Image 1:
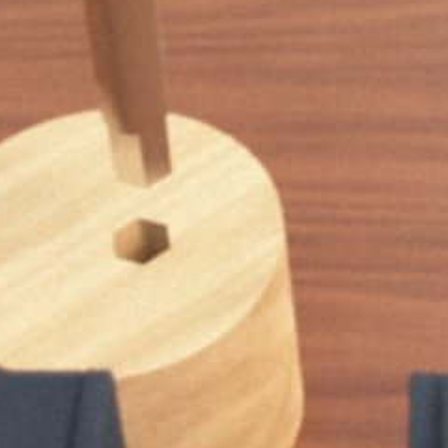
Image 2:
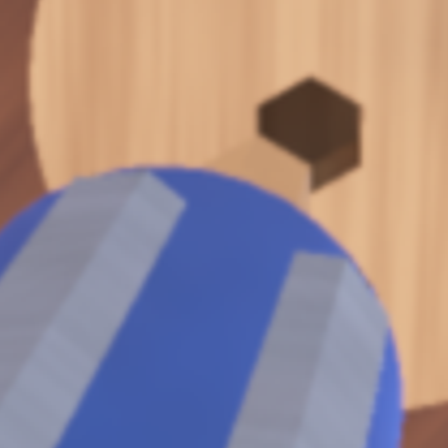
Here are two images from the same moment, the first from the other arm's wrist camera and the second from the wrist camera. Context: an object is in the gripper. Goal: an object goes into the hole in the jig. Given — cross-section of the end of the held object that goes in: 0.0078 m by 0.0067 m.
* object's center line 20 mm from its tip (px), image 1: (126, 45)
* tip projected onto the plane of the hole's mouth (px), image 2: (258, 143)
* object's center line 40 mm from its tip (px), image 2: (179, 372)
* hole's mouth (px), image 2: (309, 135)
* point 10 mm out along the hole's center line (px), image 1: (128, 185)
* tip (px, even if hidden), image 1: (142, 166)
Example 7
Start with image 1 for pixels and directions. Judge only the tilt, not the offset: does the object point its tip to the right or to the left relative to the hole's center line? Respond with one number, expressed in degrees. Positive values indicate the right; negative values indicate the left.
-2.5
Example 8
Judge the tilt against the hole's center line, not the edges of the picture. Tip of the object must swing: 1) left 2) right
2
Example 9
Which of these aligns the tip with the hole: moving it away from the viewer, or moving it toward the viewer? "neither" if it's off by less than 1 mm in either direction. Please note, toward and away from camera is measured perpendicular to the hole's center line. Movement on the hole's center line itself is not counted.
away
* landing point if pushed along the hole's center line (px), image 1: (160, 254)
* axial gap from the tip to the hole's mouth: 15.6 mm
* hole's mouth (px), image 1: (140, 241)
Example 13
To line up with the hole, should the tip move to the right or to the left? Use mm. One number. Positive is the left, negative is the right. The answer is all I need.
2.1
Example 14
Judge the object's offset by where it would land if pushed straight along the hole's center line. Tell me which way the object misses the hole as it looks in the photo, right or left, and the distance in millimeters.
Right, 2.1 millimeters
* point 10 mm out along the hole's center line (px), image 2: (311, 167)
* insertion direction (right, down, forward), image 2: [0.03, -0.37, 0.93]
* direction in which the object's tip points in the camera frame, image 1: [-0.01, 0.51, 0.86]
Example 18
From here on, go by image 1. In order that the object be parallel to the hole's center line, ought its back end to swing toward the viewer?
no
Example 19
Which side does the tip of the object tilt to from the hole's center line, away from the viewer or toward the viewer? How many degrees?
away, 4.7°
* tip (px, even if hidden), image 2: (257, 194)
